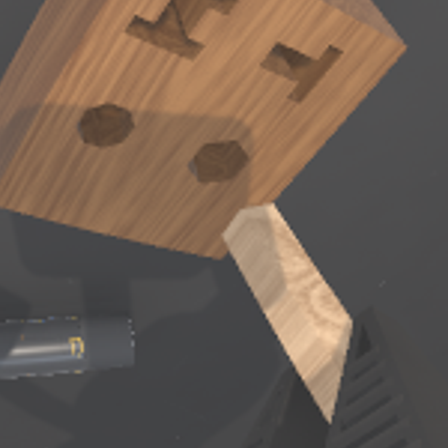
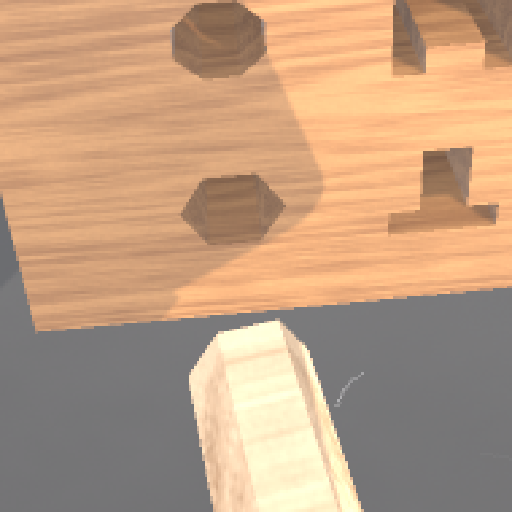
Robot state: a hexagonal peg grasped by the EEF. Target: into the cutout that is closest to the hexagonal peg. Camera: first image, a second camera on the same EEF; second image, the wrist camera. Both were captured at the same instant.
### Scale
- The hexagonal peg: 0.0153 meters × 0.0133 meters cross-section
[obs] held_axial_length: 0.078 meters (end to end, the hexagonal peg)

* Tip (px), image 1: [254, 229]
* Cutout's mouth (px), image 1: [218, 162]
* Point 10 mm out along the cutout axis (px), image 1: [229, 192]
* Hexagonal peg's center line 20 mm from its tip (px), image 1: [292, 291]
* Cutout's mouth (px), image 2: [232, 210]
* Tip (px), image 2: [248, 362]
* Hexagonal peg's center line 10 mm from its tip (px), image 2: [270, 445]
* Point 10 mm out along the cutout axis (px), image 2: [237, 270]
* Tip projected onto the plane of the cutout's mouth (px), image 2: [236, 225]
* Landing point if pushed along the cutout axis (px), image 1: [229, 164]

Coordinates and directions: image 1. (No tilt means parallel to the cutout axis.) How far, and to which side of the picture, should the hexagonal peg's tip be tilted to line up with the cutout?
7° to the right

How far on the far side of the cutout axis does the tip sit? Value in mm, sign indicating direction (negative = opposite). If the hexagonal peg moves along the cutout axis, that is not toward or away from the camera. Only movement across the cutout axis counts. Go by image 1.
2.1

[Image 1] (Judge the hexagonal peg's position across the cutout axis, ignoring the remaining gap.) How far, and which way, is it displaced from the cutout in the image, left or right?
2.3 mm right

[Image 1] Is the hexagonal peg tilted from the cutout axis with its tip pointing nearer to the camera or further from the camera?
Further

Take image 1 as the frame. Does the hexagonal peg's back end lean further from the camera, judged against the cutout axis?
No

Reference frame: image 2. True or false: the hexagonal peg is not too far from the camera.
False
